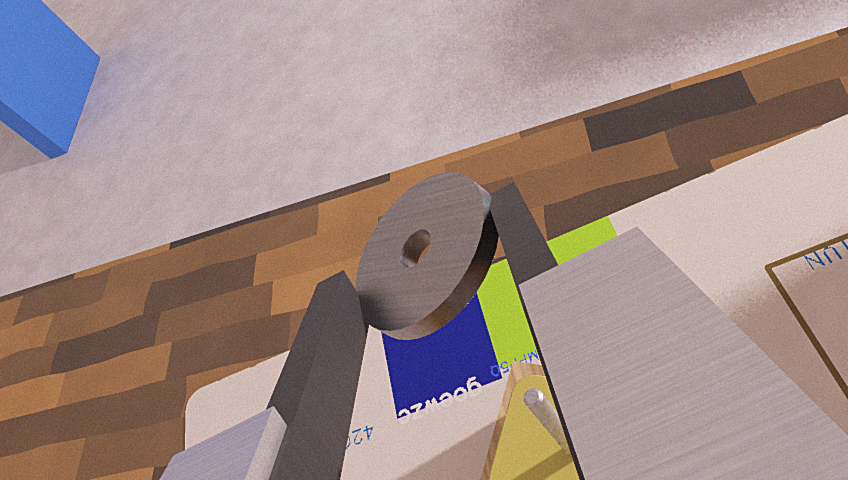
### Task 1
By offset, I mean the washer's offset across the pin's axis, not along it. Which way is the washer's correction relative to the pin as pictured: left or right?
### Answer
Left
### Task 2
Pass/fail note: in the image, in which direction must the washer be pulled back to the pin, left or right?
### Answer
Left
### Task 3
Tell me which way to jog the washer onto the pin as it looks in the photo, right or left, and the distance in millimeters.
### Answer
Left, 2.9 millimeters
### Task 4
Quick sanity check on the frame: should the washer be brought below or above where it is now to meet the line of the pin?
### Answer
Above
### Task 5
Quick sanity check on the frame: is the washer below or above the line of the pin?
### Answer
Below
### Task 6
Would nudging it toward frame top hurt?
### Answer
No
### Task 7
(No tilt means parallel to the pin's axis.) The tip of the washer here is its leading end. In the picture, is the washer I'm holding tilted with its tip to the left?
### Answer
No
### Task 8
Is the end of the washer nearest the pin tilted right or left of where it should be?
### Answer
right
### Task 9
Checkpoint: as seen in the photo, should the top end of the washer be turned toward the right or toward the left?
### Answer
right
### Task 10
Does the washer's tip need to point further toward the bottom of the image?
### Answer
No
